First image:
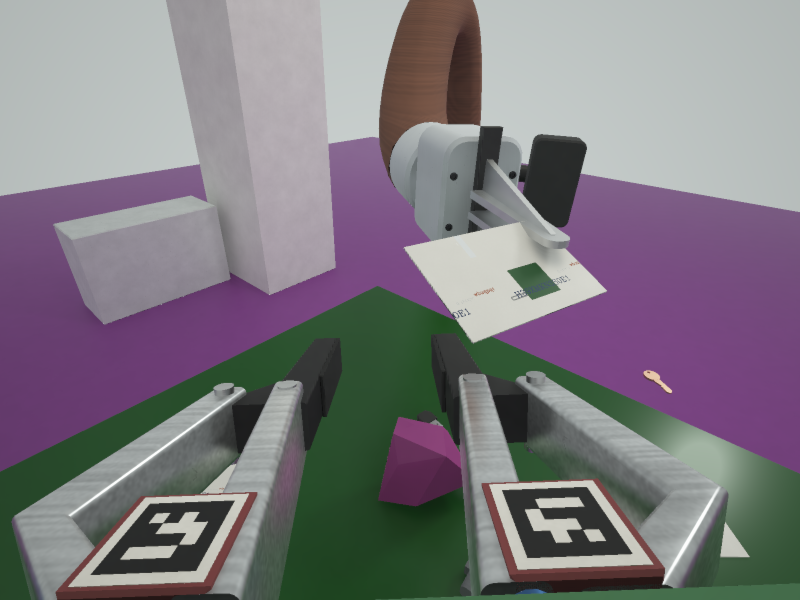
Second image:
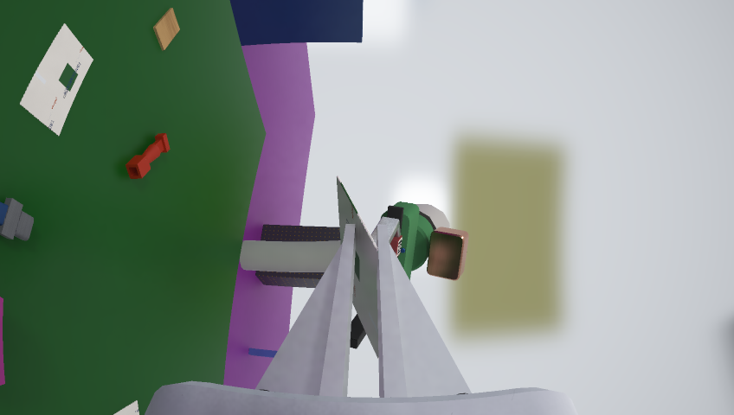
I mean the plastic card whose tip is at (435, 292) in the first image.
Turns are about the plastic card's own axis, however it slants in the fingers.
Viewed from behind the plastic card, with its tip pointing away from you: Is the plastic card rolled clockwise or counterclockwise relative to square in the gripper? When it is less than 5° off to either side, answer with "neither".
counterclockwise
